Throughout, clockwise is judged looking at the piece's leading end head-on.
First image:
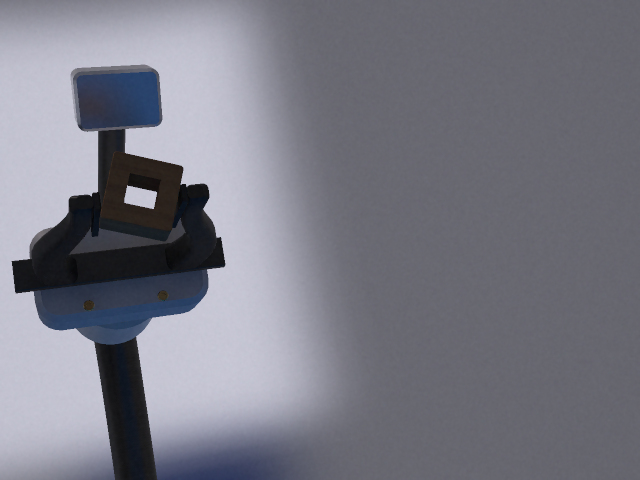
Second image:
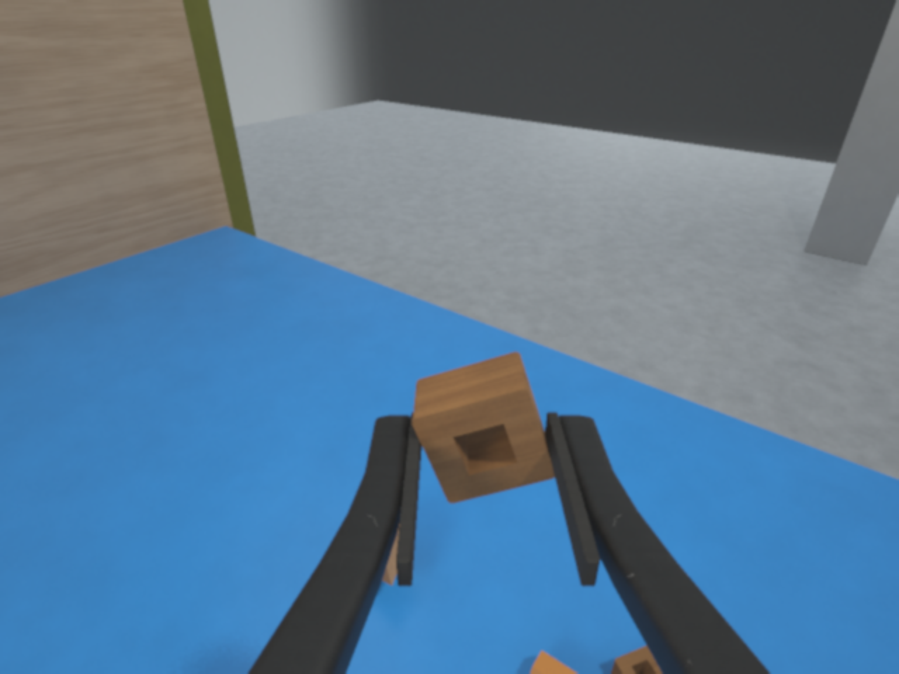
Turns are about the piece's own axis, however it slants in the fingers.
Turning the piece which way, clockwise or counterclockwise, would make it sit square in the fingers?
counterclockwise

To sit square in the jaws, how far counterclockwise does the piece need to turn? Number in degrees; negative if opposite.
19

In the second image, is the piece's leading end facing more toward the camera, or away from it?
away
